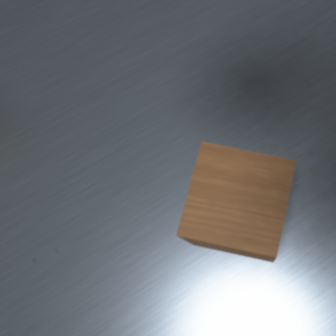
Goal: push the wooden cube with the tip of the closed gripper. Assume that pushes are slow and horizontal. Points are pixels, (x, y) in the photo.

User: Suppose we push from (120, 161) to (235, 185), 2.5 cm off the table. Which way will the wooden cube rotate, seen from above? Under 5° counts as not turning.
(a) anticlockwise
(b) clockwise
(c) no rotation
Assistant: b
